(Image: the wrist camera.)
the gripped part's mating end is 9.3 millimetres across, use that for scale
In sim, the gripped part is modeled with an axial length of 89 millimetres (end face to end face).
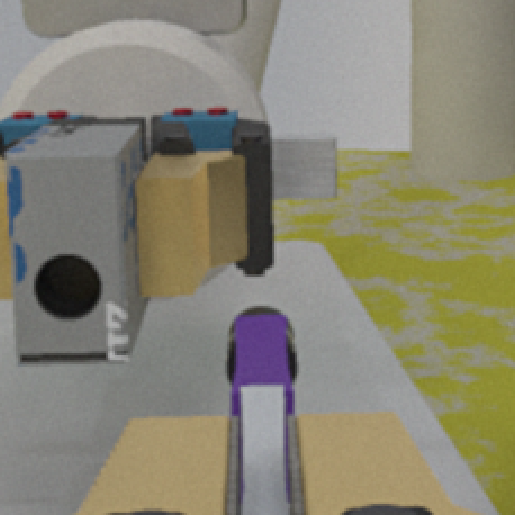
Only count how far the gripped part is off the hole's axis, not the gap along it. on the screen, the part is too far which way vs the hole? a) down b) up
a
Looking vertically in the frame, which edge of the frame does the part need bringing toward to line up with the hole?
The top edge
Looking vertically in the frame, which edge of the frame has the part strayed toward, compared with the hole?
The bottom edge
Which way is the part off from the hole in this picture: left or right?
right
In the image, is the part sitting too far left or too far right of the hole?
Right
